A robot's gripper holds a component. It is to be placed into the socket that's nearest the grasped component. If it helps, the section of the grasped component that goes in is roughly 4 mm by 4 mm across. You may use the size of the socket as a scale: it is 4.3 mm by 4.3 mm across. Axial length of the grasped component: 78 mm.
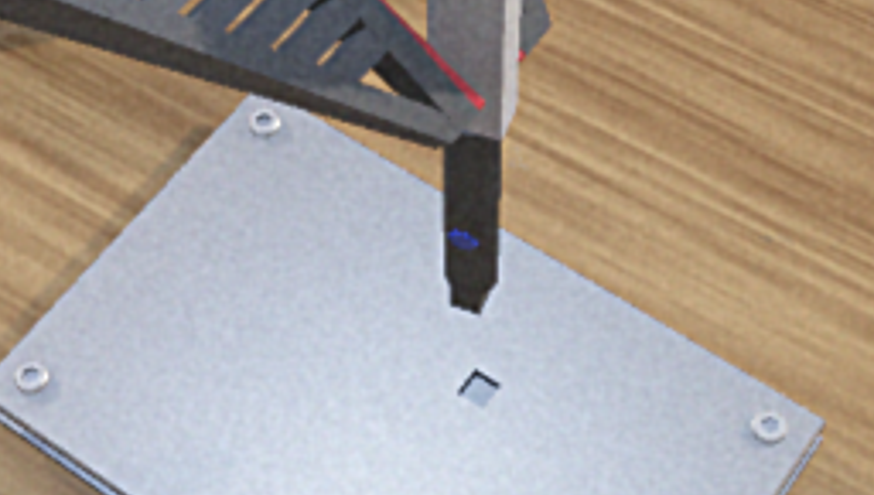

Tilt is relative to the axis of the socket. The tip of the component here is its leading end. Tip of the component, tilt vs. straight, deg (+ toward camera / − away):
2.2°
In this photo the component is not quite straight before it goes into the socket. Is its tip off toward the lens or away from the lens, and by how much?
Toward the lens, 2.2°
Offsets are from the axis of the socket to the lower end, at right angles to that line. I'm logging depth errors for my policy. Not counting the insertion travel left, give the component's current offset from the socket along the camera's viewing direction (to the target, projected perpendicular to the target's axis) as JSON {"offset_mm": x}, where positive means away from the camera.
{"offset_mm": 1}
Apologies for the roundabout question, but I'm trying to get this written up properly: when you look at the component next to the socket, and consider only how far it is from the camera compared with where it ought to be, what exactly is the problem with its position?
It's too far from the camera
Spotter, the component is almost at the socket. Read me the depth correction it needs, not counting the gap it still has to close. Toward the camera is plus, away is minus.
+1 mm
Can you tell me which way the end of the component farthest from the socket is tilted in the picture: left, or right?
Right
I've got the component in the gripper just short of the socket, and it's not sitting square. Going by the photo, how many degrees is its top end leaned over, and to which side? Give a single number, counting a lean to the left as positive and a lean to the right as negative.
-2.9°
